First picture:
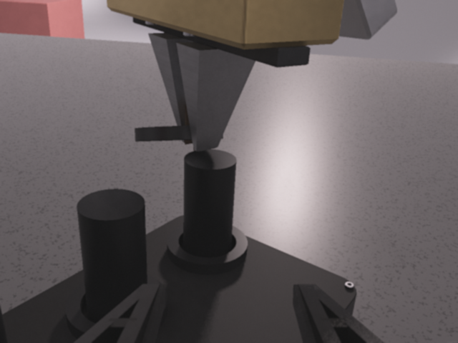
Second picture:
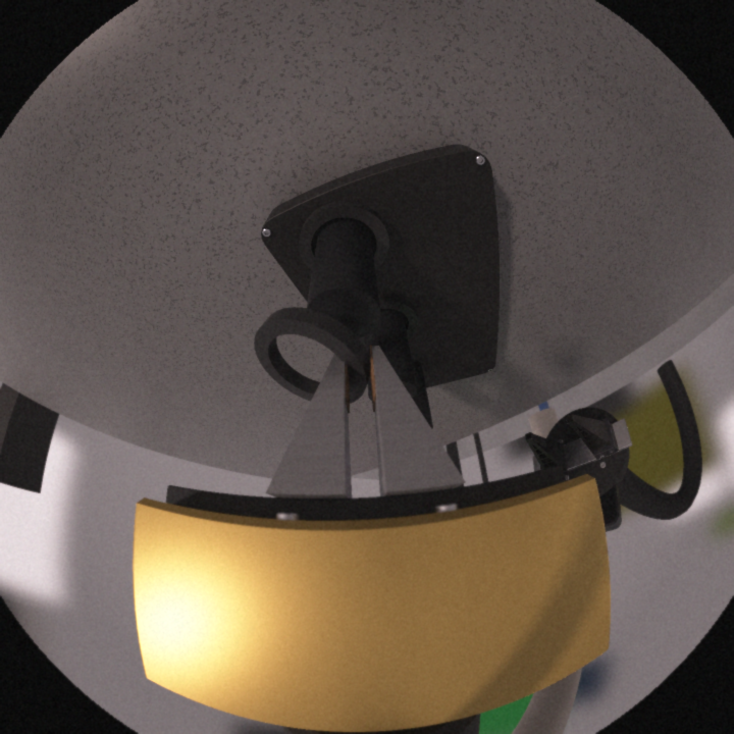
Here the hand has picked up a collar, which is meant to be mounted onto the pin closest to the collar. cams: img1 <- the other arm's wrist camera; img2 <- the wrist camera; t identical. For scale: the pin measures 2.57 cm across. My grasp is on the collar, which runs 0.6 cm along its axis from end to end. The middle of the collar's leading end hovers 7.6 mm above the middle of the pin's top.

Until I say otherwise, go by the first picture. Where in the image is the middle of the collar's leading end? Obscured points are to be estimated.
(179, 140)
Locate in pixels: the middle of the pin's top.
(210, 158)
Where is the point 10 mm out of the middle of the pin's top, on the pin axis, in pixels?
(211, 139)
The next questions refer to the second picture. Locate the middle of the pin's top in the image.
(343, 317)
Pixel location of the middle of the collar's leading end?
(314, 355)
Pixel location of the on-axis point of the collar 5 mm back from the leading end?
(308, 365)
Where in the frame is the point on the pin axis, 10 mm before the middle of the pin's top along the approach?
(343, 339)
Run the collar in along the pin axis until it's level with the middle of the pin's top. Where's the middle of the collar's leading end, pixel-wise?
(315, 339)
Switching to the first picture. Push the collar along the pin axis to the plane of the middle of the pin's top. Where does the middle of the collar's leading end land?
(179, 154)
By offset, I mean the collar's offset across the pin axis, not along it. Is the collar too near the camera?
No
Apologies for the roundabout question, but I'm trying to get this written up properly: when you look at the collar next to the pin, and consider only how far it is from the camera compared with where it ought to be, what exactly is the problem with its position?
It's too far from the camera
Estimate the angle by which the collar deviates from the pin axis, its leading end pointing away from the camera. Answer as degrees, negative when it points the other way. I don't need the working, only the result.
-20
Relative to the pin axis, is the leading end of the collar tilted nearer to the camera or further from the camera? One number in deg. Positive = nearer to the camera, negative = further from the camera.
20
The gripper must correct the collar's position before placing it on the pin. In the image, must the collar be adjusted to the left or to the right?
To the right
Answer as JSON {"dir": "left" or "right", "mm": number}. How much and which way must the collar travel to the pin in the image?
{"dir": "right", "mm": 15.1}
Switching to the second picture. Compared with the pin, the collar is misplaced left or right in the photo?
Left
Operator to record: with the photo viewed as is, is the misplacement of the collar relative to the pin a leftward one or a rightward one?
Leftward
